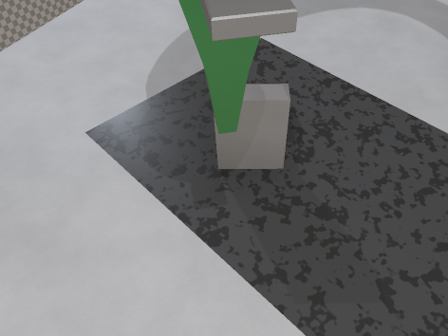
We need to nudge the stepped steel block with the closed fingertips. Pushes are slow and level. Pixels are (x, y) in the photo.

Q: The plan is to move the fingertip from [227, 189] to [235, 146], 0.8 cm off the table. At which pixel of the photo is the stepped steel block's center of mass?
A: [250, 125]

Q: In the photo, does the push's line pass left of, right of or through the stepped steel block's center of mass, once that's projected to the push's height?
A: Left of it

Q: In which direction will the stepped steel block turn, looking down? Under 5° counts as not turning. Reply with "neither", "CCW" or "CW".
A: CW
